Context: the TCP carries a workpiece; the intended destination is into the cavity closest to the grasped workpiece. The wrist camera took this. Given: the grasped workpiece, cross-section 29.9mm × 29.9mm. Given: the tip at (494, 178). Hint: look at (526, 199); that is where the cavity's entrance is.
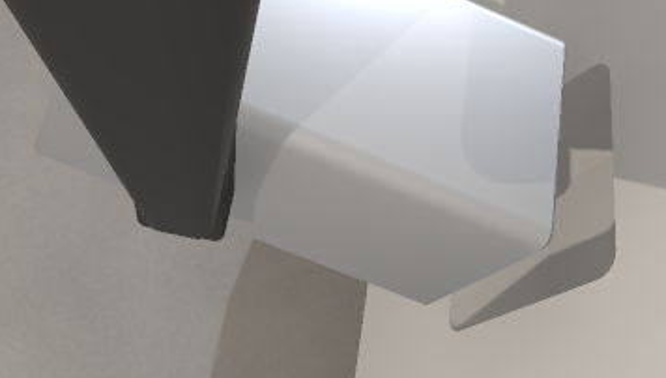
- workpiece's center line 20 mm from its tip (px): (359, 122)
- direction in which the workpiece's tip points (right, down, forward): [0.92, 0.38, 0.12]
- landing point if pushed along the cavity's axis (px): (526, 193)
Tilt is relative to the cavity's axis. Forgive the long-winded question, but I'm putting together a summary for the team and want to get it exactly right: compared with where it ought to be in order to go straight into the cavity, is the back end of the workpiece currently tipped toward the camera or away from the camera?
Away
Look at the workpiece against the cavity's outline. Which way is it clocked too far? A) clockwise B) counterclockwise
A
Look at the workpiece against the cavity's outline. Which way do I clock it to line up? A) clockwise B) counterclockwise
B
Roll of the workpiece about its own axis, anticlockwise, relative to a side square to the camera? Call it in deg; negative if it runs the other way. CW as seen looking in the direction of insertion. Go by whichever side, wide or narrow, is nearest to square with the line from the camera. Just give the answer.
32
